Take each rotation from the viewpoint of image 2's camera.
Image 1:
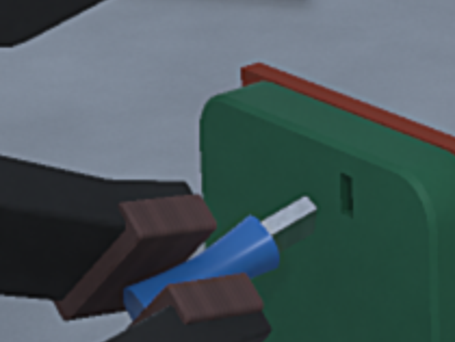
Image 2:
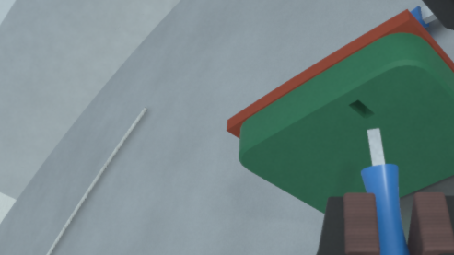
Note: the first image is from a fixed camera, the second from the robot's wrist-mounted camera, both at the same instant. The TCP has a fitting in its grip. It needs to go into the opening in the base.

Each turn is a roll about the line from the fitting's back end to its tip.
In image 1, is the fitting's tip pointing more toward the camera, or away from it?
Away
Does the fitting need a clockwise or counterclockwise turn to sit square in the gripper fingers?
Clockwise
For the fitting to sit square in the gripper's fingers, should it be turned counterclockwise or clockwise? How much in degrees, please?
7 degrees clockwise
